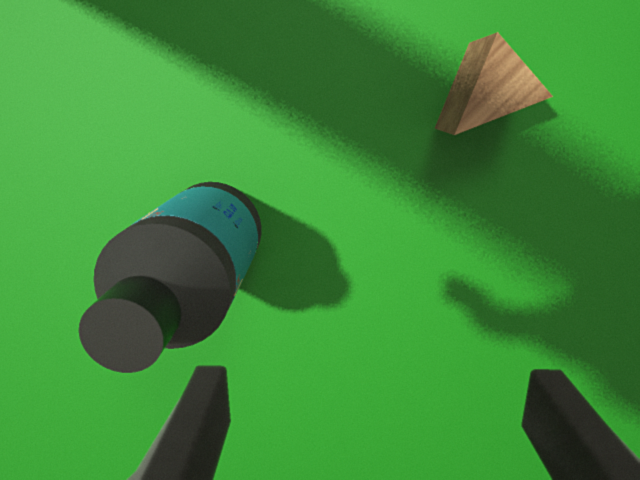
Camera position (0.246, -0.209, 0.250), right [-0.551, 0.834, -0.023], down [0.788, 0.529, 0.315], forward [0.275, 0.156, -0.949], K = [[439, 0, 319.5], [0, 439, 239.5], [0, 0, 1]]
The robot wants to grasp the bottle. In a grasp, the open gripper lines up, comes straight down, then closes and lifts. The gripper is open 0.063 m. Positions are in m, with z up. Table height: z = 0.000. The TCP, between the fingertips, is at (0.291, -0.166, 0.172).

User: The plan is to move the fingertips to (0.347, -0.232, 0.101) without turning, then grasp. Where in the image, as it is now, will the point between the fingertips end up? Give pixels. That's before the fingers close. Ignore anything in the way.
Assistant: (129, 293)

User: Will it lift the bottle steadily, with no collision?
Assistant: Yes
